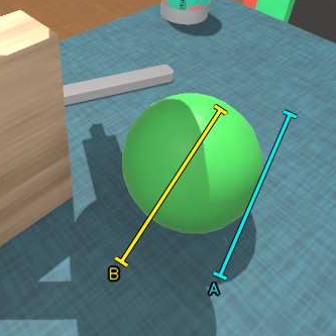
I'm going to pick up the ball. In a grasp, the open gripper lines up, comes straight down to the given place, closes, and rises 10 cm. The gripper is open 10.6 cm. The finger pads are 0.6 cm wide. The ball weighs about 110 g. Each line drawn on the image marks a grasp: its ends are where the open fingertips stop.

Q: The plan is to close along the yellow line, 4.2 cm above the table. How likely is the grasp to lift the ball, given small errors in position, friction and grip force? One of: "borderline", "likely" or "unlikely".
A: likely
